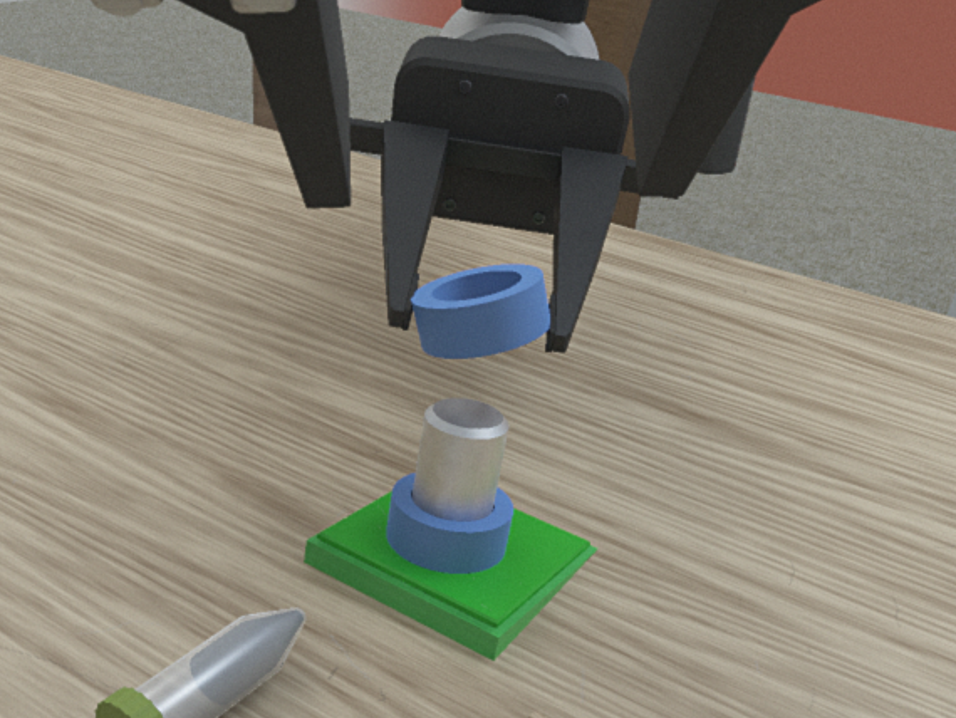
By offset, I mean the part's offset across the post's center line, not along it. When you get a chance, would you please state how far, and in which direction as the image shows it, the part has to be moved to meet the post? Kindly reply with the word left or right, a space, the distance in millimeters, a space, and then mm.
left 1.1 mm

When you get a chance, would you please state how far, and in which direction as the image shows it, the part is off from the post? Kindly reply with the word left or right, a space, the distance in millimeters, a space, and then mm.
right 1.1 mm

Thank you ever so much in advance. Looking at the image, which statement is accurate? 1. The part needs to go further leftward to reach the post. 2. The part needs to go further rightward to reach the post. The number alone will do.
1

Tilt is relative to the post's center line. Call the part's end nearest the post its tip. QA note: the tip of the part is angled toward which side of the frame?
Right

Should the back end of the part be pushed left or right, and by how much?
Right, 20°

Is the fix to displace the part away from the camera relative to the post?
No

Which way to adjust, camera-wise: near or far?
Near.

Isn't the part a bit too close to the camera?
No
